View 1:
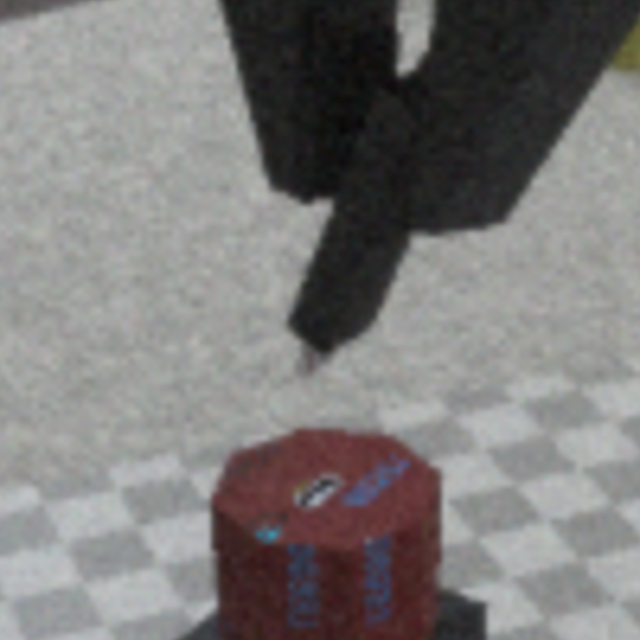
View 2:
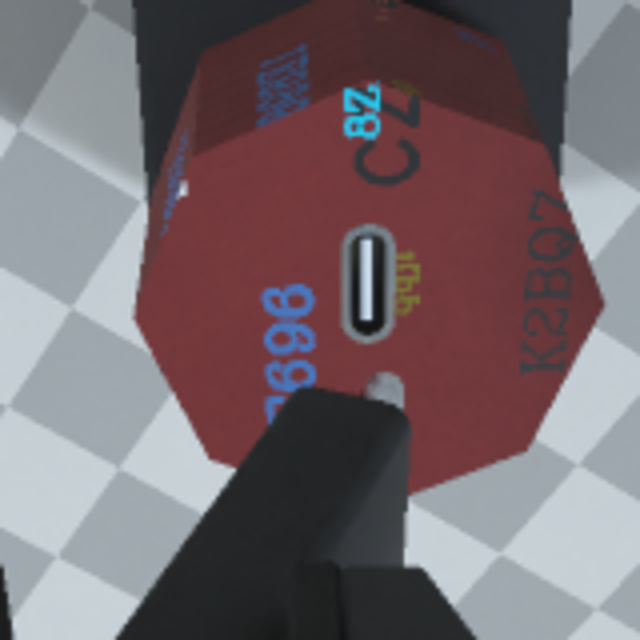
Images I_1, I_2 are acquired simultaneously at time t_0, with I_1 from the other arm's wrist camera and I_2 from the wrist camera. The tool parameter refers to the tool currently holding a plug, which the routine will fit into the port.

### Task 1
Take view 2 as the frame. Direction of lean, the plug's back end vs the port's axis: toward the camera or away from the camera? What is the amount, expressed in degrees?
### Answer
Away, 1.1°
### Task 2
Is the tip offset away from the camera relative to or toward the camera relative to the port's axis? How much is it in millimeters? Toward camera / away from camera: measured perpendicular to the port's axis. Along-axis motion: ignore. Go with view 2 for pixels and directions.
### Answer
0 mm
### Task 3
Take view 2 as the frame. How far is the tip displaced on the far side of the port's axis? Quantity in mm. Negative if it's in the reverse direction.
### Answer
0
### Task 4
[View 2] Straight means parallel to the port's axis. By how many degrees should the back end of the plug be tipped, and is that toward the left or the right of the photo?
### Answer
22.3°, toward the right.
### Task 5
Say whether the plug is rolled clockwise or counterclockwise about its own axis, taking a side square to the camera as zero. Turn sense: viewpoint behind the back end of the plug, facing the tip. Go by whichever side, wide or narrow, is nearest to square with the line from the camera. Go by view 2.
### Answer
Counterclockwise
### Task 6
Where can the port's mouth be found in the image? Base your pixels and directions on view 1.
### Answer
(317, 491)
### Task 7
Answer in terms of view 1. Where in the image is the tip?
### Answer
(313, 364)
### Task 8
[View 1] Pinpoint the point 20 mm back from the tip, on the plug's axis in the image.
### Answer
(359, 255)
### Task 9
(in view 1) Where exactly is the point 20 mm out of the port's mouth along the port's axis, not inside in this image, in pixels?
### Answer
(314, 375)
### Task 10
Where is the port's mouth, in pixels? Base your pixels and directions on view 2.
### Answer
(368, 284)
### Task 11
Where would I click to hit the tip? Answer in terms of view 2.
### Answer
(385, 424)
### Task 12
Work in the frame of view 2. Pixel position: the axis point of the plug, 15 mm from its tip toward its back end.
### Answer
(304, 554)
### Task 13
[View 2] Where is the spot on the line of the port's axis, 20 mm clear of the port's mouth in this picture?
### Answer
(384, 410)
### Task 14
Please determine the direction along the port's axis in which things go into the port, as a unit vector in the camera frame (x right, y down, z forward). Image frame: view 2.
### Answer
[0.01, -0.53, 0.85]
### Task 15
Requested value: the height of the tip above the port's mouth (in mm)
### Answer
22 mm
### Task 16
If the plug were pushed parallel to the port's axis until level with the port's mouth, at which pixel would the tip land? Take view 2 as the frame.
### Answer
(368, 285)
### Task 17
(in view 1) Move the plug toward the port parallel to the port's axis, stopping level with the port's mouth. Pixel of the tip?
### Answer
(318, 491)
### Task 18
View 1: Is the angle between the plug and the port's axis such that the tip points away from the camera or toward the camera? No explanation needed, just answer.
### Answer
Away
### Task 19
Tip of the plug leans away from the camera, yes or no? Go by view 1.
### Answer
Yes
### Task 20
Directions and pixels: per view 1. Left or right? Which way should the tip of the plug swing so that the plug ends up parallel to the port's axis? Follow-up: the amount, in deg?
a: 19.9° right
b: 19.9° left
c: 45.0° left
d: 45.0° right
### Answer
a
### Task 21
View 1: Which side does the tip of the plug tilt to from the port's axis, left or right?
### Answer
Left
